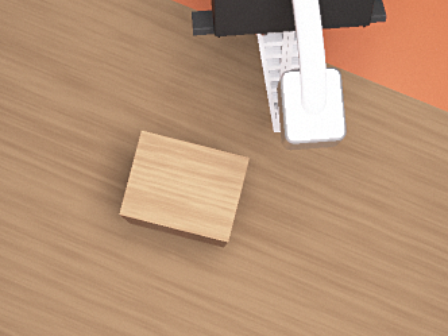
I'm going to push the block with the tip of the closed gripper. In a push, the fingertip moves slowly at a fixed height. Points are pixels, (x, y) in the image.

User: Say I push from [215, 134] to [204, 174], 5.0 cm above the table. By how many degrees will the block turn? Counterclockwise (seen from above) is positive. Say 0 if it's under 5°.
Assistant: -6
